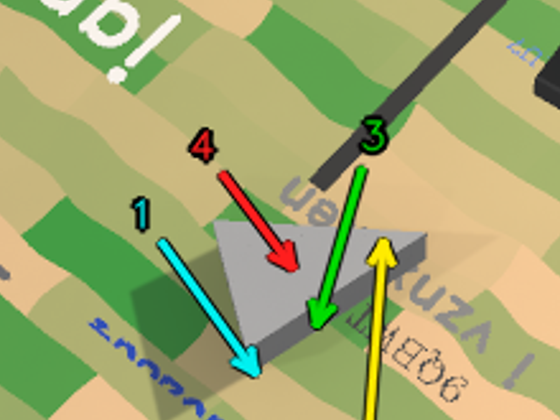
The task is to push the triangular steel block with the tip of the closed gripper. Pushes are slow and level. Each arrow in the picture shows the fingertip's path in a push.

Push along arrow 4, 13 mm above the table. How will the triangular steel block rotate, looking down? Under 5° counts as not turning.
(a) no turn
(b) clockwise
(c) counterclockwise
c
